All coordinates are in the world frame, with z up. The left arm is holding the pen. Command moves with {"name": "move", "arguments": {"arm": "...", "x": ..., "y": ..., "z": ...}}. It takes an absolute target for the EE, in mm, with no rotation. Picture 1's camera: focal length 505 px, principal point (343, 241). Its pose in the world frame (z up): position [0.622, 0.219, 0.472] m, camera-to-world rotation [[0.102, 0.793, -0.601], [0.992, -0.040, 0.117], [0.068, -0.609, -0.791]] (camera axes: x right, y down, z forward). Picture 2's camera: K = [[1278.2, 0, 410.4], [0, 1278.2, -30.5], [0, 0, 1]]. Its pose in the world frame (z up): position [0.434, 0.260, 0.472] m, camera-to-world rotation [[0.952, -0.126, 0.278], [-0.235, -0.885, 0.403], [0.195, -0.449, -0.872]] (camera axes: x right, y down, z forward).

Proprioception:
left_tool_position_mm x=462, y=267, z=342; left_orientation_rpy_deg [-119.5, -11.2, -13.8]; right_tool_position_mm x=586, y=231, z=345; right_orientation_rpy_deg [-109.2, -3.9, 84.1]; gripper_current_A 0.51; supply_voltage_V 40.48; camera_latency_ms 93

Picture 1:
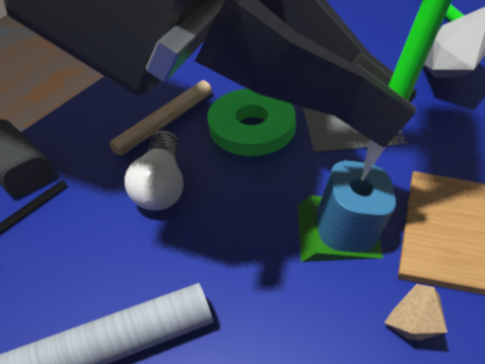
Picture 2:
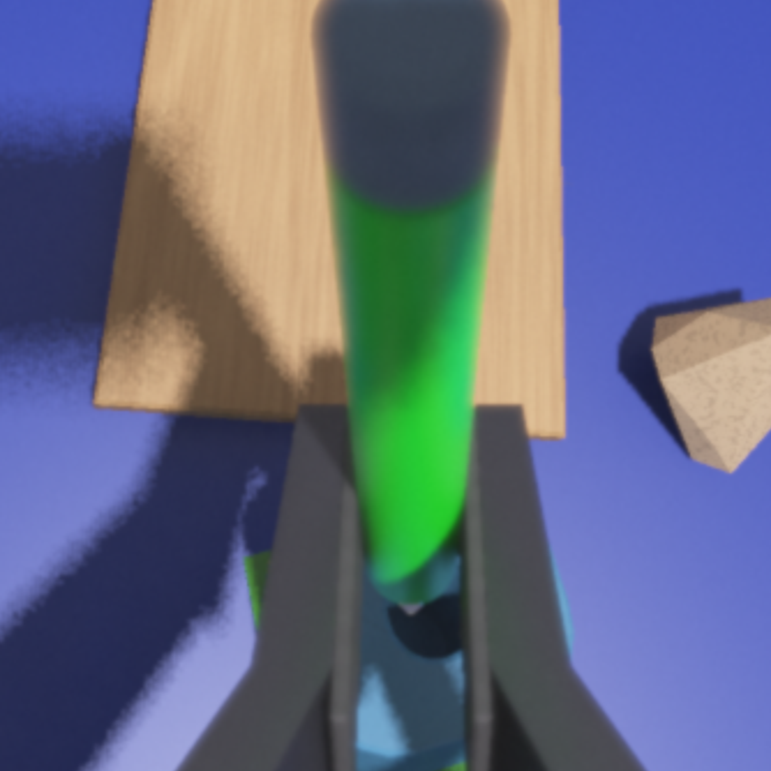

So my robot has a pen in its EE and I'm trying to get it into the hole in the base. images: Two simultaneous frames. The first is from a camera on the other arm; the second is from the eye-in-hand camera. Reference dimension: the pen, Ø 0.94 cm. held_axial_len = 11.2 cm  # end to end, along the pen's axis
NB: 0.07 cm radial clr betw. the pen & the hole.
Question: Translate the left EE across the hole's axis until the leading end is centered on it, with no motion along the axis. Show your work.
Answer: Now at x=462, y=267, z=342
Move by x=3, y=0, z=0
x: 462 + 3 = 465
y: 267 + 0 = 267
z: 342 + 0 = 342
Answer: {"name": "move", "arguments": {"arm": "left", "x": 465, "y": 267, "z": 342}}

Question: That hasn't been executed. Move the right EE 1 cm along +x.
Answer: {"name": "move", "arguments": {"arm": "right", "x": 596, "y": 231, "z": 345}}
